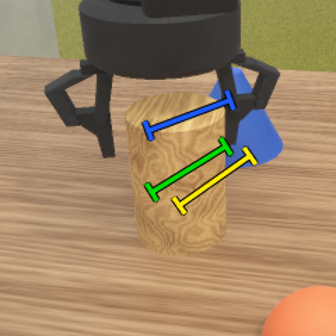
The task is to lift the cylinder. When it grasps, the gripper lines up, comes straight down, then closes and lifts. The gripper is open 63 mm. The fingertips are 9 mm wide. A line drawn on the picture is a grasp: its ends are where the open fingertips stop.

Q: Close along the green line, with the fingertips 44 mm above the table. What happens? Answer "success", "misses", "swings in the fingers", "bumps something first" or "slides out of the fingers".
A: success
